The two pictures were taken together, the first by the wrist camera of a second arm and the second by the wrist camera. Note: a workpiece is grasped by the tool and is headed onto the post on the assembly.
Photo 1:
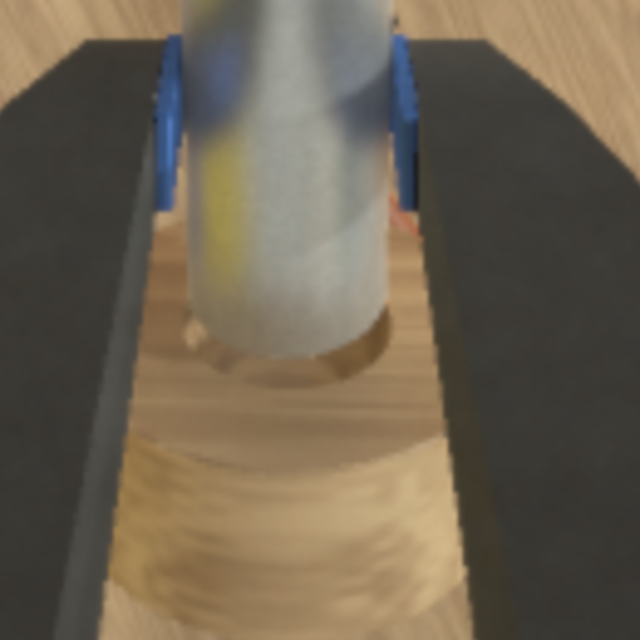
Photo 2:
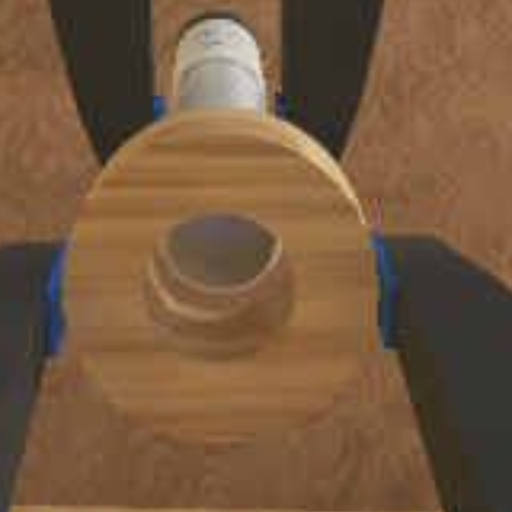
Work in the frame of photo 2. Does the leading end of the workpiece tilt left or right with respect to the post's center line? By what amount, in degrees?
Right, 1°
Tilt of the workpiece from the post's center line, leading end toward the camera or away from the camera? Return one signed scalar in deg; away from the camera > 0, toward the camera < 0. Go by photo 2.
6
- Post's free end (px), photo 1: (286, 298)
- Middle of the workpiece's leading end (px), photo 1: (287, 320)
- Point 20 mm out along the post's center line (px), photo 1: (286, 474)
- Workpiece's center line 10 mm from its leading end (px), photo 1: (284, 418)
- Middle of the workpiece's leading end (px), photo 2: (221, 245)
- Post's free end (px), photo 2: (221, 239)
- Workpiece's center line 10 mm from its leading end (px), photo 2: (220, 272)
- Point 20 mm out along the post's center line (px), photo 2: (222, 311)
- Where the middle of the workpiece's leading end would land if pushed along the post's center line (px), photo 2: (221, 238)
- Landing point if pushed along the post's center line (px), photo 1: (287, 299)
